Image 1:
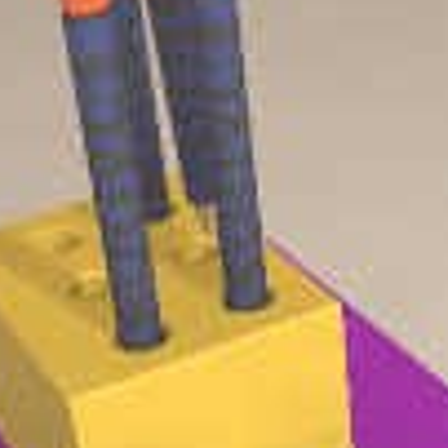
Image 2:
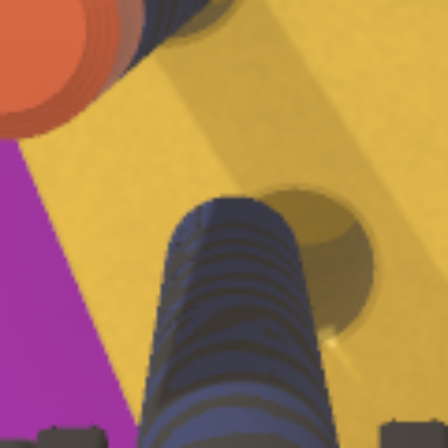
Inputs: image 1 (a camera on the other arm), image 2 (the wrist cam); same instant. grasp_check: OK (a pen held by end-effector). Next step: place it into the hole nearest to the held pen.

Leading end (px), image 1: [215, 245]
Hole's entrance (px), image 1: [196, 251]
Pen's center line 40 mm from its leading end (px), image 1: [176, 39]
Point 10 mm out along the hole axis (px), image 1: [190, 203]
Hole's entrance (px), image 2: [294, 269]
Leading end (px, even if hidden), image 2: [232, 235]
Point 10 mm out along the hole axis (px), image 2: [290, 298]
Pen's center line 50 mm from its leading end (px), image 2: [236, 418]
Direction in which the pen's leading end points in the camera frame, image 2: [-0.07, -0.05, 1.00]
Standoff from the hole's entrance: 2 mm
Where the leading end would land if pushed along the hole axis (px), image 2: [234, 230]
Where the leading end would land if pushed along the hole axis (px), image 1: [217, 255]

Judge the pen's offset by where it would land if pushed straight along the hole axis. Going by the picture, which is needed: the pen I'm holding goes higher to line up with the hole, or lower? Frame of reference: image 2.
lower

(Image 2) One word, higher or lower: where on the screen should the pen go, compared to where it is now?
lower

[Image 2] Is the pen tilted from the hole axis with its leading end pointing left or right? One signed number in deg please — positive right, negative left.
-3

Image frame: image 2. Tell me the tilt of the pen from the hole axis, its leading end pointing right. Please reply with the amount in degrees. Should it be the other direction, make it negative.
-3

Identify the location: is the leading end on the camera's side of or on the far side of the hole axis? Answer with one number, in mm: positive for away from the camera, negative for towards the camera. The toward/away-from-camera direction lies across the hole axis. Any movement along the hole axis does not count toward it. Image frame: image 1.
-2

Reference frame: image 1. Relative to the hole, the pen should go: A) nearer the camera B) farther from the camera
B
